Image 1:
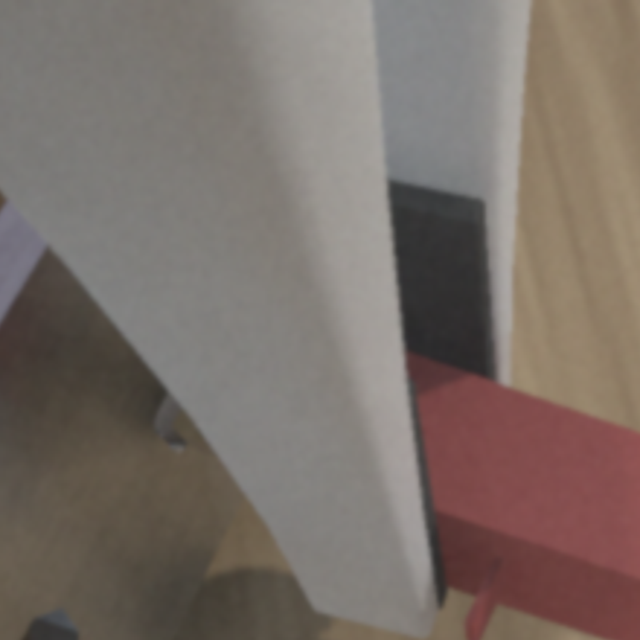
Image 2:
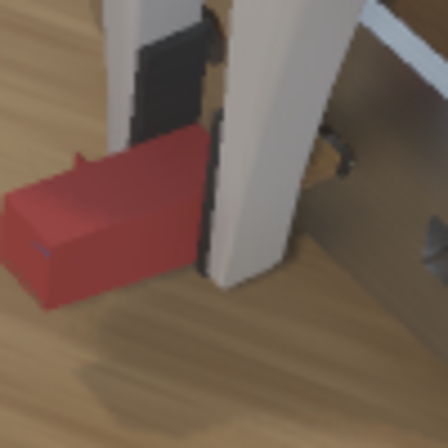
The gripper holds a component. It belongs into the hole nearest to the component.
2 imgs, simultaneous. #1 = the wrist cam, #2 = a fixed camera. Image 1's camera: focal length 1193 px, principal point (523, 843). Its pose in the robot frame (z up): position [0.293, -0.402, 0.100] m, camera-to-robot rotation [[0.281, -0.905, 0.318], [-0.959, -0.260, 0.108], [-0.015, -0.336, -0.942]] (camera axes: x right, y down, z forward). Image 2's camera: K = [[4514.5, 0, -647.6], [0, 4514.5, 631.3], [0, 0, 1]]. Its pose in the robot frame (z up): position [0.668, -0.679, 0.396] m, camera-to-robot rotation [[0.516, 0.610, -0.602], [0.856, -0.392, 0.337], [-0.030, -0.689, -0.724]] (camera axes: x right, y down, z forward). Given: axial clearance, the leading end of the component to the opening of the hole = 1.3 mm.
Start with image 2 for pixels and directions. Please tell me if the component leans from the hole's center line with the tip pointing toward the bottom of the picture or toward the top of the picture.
Down

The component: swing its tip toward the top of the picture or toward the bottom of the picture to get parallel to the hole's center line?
Up

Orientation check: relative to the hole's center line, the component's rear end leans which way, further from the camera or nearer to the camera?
Further

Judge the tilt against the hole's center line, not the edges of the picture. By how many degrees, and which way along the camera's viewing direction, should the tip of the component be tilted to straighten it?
2° away from the camera

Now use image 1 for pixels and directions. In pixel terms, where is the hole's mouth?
(190, 395)

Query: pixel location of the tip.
(204, 399)

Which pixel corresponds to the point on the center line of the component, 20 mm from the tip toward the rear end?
(429, 474)

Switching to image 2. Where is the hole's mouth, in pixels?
(328, 147)

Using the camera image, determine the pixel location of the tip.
(320, 149)

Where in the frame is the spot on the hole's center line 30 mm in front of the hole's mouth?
(132, 225)

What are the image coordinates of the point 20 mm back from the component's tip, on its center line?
(185, 197)

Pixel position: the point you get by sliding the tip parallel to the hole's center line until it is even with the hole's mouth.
(328, 146)

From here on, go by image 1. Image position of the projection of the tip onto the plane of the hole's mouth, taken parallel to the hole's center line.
(190, 395)

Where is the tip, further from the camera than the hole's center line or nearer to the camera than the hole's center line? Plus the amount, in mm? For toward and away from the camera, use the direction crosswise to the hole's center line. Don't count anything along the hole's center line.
0.1 mm nearer
